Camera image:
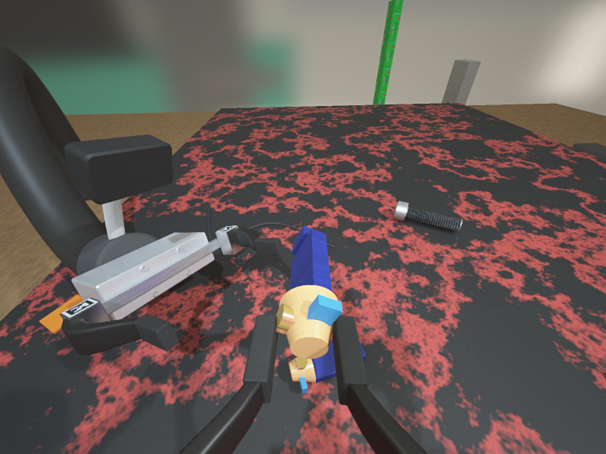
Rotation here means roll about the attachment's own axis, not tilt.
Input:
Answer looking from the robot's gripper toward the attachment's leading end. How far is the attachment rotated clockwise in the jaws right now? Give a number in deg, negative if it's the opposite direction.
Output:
26
